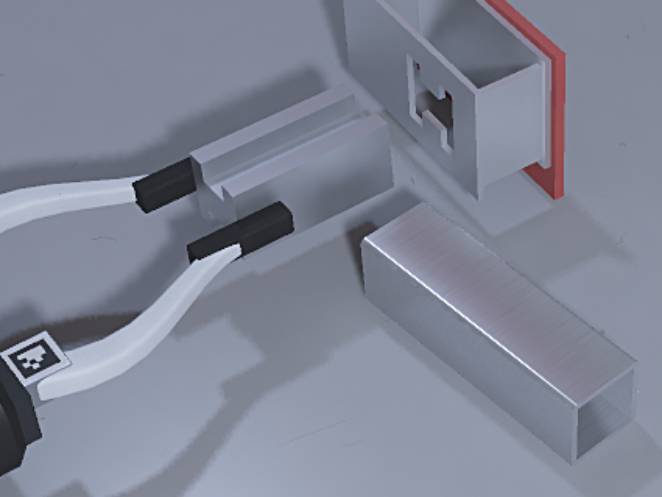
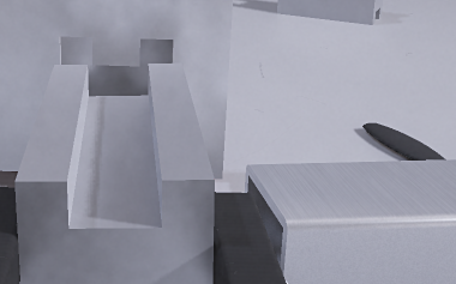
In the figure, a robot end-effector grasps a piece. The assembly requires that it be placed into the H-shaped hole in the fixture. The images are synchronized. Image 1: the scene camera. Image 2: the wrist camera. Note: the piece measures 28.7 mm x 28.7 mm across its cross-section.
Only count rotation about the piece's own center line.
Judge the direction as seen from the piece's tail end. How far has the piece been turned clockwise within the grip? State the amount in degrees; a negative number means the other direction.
-2
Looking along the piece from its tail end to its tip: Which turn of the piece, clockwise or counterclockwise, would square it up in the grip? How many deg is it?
clockwise, 2 degrees
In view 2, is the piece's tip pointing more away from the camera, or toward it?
away
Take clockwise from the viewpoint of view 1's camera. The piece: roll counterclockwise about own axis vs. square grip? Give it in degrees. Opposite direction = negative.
2
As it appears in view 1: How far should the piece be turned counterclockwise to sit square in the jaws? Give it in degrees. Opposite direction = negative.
-2
